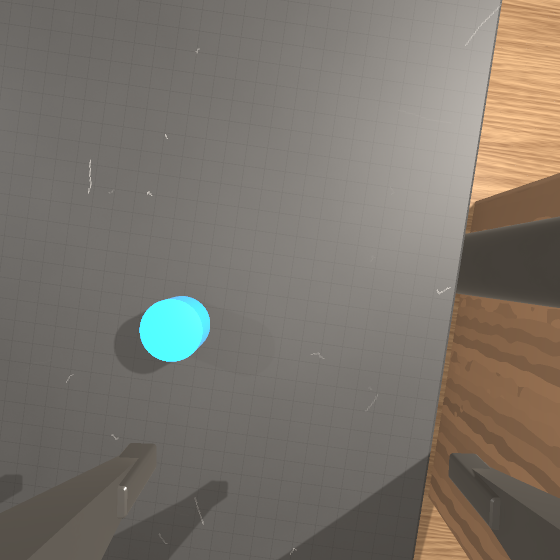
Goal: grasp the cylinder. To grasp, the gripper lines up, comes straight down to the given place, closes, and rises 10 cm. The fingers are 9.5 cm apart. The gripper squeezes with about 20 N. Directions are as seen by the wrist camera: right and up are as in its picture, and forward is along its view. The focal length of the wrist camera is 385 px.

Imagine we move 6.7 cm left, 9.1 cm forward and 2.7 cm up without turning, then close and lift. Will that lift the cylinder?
Yes

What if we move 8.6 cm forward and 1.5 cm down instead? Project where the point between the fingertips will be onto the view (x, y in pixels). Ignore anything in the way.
[293, 415]

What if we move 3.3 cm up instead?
[302, 359]

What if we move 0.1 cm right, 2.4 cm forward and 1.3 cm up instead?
[301, 399]
